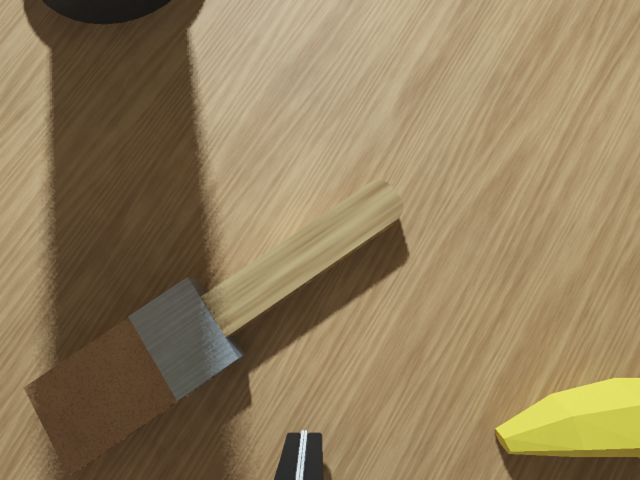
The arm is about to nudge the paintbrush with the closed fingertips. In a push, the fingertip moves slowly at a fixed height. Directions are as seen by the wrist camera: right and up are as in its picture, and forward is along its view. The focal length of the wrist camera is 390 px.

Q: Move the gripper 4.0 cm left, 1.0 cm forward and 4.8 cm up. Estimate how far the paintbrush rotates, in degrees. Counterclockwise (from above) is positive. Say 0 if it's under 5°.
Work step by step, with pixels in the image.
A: The push goes from (305, 451) to (203, 313).
In the image, it goes mostly up.
The center of mass is at (210, 321).
The push's line passes through the center of mass.
Pushing up, through the center of mass, slides it with almost no turn.
Answer: 0

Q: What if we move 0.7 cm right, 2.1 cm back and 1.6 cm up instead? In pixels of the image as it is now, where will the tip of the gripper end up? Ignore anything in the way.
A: (325, 434)
